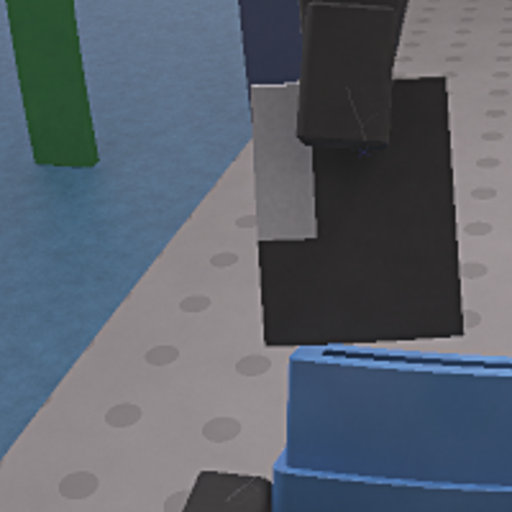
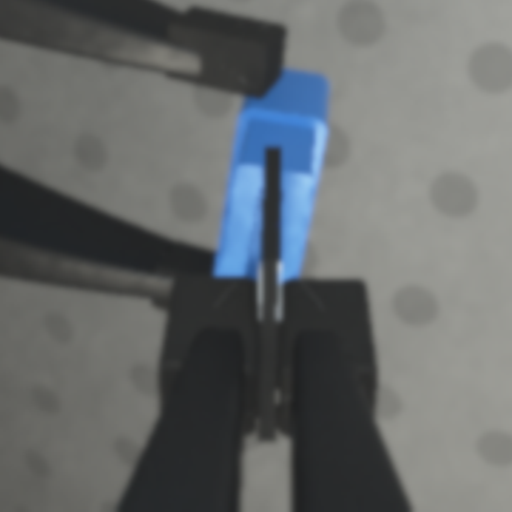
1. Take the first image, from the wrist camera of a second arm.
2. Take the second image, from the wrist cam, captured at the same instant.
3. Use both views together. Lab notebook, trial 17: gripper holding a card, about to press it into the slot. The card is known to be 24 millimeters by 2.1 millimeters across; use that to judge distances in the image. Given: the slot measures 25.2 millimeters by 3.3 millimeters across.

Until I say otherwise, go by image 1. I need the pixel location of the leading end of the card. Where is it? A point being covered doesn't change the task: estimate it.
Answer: [364, 342]
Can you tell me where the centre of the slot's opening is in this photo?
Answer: [427, 361]
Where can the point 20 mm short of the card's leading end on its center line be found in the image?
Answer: [353, 179]
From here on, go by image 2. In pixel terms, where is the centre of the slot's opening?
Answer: [258, 264]
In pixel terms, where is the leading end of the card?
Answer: [271, 226]
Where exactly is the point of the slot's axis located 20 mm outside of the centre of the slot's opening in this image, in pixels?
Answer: [243, 354]
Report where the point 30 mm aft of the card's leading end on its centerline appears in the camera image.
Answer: [268, 347]
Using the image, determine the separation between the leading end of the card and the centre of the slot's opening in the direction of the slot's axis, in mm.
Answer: 1.6 mm
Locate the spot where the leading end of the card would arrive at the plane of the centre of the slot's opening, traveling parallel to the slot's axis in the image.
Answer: [272, 220]
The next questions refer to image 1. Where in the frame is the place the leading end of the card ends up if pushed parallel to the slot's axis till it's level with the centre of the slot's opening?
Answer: [363, 354]
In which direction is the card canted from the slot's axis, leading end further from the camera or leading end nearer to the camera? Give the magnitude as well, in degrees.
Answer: Nearer, 3.8°
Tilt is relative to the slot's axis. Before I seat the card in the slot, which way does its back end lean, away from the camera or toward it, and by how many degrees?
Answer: Away from the camera, by 3.8 degrees.
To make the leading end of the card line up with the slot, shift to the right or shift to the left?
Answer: Right
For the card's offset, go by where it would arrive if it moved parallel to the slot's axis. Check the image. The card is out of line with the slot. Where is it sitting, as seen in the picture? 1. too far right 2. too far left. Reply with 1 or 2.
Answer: 2
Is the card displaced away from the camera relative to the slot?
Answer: Yes
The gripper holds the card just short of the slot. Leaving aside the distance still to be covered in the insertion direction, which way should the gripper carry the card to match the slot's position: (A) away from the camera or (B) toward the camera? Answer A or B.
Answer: B
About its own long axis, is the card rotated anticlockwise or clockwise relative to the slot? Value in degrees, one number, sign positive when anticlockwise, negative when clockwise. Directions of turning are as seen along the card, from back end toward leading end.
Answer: 7.4
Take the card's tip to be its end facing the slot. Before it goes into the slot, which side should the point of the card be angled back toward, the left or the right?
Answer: It should be angled back toward the left.
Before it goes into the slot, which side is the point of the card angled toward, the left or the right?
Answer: It's angled toward the right.
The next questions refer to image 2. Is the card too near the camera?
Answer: Yes
